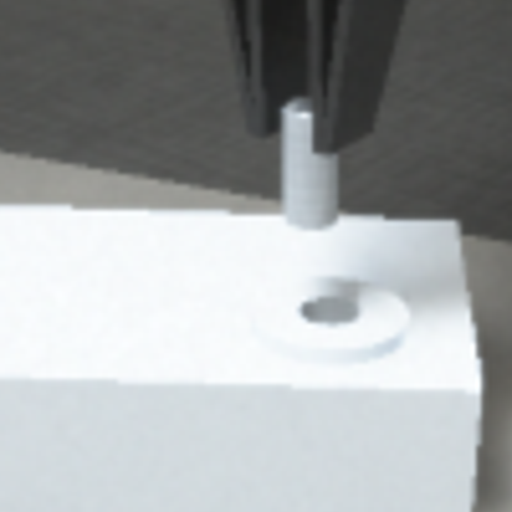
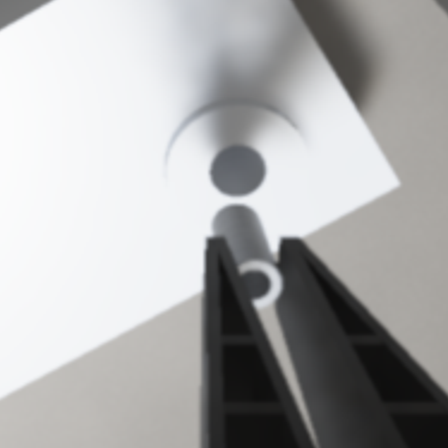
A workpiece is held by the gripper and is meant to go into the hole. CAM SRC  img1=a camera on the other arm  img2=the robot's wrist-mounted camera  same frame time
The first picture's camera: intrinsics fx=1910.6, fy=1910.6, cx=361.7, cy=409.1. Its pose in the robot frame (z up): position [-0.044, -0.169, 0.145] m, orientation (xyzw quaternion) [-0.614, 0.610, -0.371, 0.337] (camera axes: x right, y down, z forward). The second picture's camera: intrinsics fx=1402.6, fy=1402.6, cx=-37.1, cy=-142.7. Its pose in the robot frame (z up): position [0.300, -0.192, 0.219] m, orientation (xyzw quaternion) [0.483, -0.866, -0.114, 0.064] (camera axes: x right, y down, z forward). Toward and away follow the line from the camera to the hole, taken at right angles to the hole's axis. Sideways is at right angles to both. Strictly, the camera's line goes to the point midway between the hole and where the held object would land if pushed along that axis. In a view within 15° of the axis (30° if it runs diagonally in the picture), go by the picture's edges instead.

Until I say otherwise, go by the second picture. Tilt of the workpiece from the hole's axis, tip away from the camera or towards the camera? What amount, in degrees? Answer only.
2.1 degrees away

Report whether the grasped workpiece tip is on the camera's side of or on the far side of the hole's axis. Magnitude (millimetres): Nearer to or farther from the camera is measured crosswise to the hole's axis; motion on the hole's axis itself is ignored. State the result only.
0.4 mm to the far side
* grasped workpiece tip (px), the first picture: (310, 220)
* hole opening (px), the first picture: (330, 311)
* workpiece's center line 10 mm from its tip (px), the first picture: (311, 149)
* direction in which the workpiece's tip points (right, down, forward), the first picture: [-0.02, 0.89, 0.46]
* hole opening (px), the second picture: (237, 171)
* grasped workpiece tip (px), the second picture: (236, 226)
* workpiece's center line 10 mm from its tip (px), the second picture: (247, 262)
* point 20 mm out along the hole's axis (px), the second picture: (265, 240)
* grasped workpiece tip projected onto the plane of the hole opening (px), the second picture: (219, 180)
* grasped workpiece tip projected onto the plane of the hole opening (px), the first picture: (307, 310)

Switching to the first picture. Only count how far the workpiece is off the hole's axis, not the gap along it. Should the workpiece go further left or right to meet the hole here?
right
